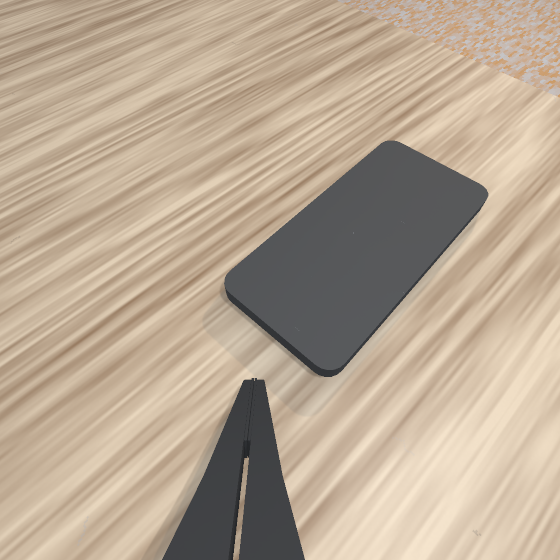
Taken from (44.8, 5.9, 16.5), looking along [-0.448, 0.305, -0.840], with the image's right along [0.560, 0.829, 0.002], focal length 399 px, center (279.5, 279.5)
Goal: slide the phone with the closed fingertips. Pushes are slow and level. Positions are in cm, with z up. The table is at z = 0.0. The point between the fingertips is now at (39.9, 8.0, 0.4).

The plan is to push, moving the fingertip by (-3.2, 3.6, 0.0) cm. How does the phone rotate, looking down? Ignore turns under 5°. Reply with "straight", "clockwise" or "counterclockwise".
clockwise

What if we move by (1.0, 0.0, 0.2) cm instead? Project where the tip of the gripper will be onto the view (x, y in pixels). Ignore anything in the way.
(267, 403)
